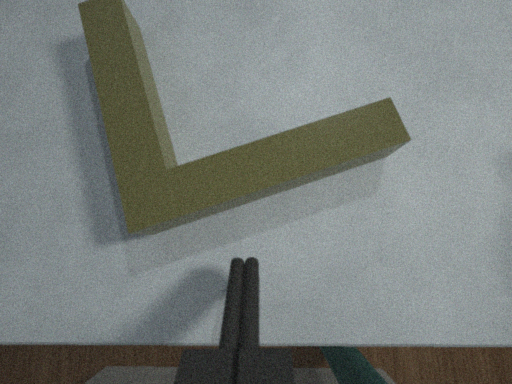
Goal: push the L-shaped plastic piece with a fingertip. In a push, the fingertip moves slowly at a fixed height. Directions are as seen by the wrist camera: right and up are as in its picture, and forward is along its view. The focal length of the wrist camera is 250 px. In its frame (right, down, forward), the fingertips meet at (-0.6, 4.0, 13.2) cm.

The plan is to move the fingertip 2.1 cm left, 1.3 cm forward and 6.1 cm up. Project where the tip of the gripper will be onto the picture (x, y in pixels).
(210, 155)

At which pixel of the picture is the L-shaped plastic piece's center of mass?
(202, 134)

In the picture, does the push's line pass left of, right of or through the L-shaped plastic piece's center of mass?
Through it

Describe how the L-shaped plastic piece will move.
It slides along with almost no turn.
